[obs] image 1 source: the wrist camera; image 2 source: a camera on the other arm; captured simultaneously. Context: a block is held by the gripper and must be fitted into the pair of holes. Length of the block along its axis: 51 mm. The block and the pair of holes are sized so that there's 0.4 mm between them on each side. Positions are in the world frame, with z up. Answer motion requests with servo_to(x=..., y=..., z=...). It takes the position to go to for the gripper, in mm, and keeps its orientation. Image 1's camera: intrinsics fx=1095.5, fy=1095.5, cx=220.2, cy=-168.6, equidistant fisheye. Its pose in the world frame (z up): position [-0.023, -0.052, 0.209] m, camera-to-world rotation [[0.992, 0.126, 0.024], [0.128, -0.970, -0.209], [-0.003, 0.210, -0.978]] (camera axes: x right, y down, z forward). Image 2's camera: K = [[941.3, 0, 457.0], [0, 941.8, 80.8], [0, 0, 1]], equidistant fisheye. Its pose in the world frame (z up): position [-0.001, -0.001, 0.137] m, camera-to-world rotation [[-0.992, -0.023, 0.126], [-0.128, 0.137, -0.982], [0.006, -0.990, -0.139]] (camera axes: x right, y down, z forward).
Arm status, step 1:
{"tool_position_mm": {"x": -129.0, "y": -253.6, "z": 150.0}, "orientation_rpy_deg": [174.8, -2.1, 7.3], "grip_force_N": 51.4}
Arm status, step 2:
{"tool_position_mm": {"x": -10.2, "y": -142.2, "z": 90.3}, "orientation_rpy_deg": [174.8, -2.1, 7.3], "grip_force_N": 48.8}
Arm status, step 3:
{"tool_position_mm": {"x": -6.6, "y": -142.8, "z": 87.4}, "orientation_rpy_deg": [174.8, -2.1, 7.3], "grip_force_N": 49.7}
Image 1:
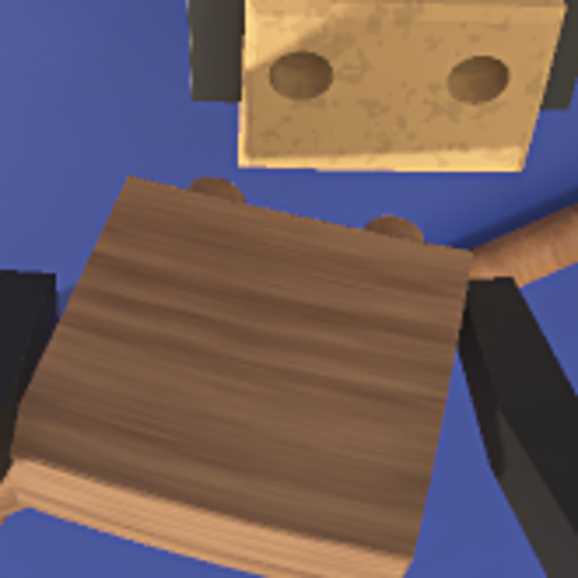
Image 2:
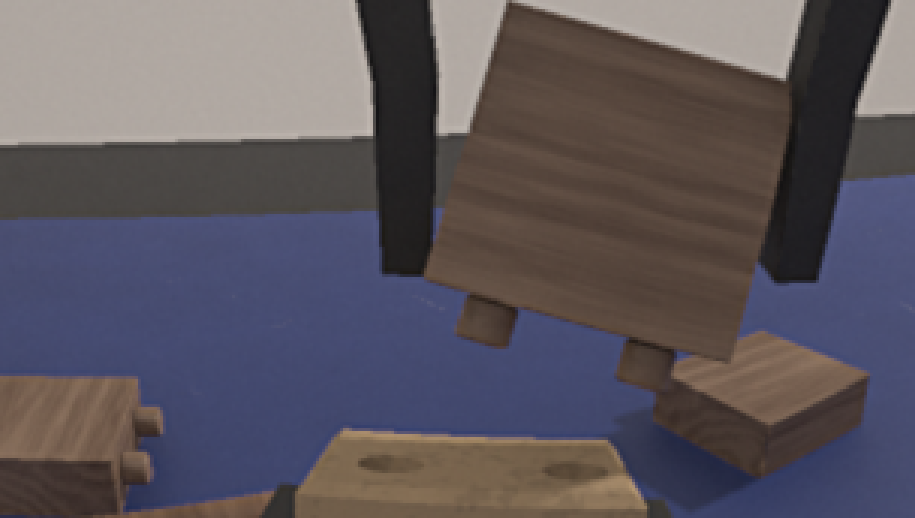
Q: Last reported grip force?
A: 49.7 N
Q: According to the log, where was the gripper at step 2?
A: {"x": -10.2, "y": -142.2, "z": 90.3}
